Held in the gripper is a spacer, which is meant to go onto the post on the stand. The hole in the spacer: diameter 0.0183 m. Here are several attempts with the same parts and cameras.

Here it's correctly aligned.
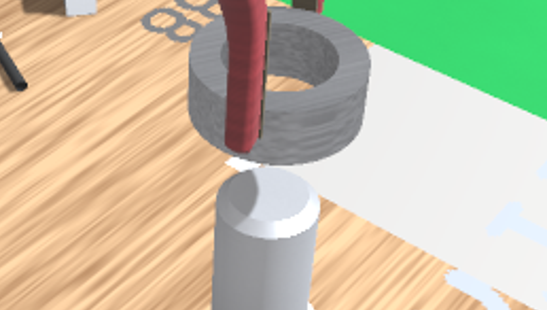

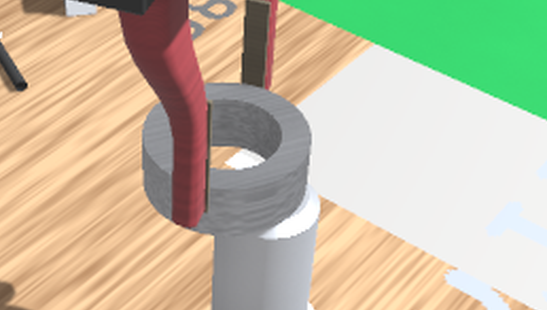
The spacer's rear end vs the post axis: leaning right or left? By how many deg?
0 deg
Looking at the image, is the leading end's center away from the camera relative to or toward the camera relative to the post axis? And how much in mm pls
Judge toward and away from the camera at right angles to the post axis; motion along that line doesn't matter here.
Away, 2 mm
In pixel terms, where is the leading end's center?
(224, 180)
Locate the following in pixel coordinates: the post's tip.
(268, 193)
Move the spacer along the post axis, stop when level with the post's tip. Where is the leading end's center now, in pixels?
(224, 181)
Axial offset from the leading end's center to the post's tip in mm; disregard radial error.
0 mm

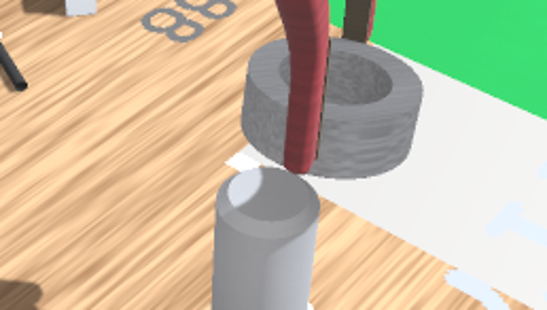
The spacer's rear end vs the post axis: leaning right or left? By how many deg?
Right, 3 deg
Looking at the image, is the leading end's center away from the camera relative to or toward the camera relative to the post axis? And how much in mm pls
Away, 2 mm
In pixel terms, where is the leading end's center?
(325, 132)
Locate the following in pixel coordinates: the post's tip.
(268, 193)
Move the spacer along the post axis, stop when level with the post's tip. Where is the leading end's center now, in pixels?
(318, 191)
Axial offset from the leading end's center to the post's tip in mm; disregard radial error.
13 mm

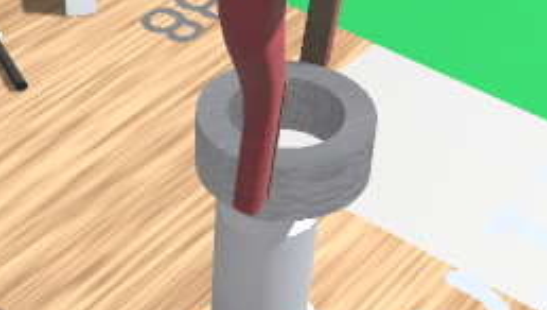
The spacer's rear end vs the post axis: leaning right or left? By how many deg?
Left, 1 deg
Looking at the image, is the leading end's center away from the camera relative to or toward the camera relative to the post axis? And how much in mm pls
Toward, 5 mm
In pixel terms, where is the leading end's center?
(282, 163)
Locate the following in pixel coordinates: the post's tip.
(268, 193)
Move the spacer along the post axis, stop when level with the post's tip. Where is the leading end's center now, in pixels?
(278, 215)
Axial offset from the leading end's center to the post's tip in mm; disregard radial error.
11 mm

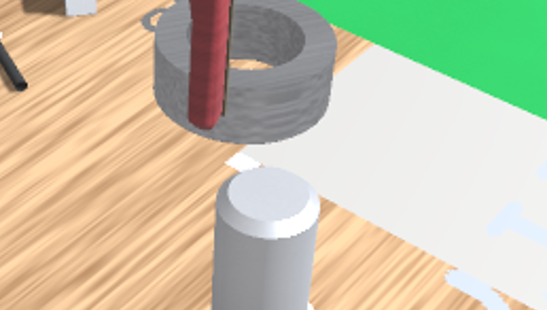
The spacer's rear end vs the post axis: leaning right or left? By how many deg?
Right, 1 deg
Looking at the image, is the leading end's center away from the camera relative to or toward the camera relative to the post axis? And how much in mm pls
Away, 1 mm
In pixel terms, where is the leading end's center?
(241, 91)
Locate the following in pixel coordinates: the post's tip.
(268, 193)
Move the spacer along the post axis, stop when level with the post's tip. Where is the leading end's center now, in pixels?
(235, 187)
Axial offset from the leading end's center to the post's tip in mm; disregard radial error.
20 mm

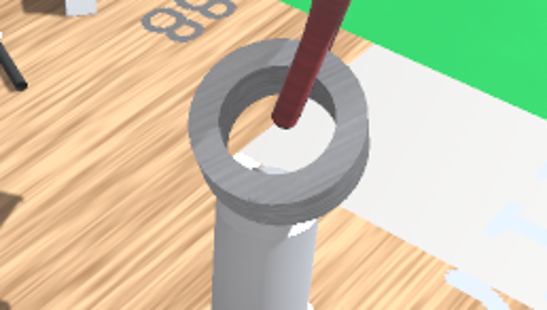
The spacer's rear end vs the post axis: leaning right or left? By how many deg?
Left, 7 deg
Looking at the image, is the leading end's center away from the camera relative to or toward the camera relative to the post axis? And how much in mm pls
0 mm
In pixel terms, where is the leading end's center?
(283, 144)
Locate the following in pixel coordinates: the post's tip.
(268, 193)
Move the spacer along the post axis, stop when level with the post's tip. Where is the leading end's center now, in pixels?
(278, 195)
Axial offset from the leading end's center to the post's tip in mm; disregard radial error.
11 mm

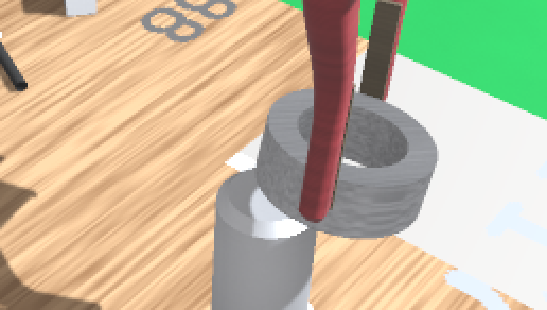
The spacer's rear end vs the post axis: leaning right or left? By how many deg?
Right, 8 deg
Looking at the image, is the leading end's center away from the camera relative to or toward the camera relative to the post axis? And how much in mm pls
Toward, 2 mm
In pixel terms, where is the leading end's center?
(337, 186)
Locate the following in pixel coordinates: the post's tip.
(268, 193)
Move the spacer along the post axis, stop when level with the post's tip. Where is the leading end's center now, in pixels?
(334, 206)
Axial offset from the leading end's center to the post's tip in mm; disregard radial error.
5 mm

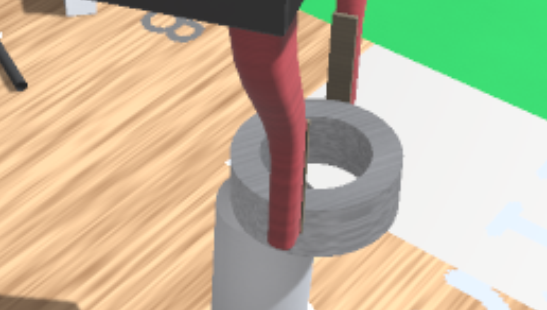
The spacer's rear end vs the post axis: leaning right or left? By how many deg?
Left, 4 deg
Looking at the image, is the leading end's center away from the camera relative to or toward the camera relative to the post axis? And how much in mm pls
Toward, 1 mm
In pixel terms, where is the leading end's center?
(314, 199)
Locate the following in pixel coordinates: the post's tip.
(268, 193)
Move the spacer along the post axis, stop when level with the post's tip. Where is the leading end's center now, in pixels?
(314, 203)
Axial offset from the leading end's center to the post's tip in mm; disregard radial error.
1 mm
